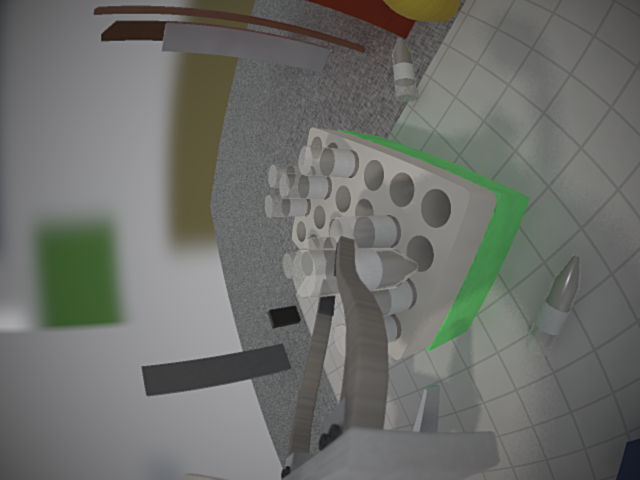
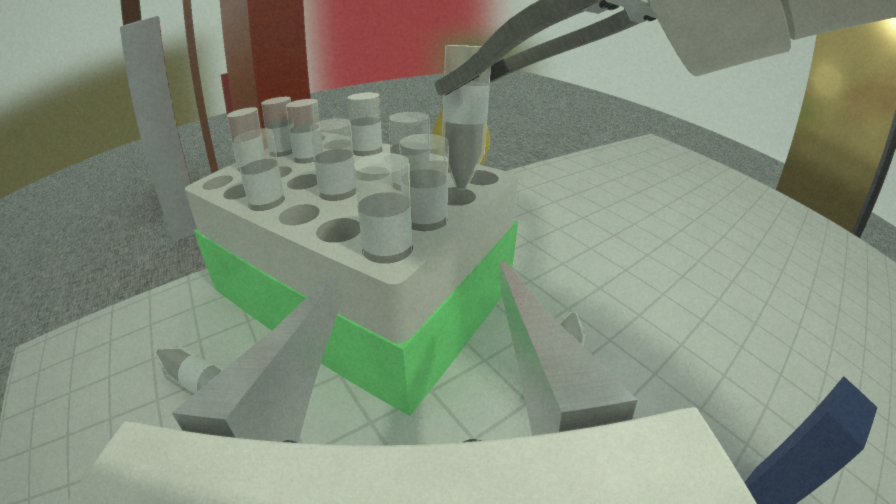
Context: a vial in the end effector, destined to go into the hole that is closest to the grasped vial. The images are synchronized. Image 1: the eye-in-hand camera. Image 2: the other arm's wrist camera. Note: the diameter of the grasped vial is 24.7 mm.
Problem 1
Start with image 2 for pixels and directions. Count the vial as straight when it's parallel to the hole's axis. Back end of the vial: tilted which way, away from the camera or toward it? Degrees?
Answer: Away from the camera, 4°
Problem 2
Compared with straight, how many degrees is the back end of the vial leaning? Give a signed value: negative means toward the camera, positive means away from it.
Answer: +4°
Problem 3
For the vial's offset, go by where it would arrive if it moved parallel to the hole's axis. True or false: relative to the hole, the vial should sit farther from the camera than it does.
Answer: True
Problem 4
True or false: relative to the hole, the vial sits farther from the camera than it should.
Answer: False
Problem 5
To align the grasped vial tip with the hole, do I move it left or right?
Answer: Left
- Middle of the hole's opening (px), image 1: x=419, y=253
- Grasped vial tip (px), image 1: x=414, y=266
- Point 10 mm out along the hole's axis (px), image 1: x=409, y=255
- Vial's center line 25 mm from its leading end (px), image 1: x=388, y=268
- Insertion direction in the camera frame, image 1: [0.87, -0.06, 0.49]
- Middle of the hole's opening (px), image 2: x=455, y=196
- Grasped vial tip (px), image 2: x=461, y=188
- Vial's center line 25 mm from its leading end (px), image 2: x=463, y=147
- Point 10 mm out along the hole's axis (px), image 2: x=455, y=181
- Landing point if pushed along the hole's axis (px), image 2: x=460, y=201
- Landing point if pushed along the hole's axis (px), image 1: x=423, y=264
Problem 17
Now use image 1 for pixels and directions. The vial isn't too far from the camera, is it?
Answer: No, it isn't.
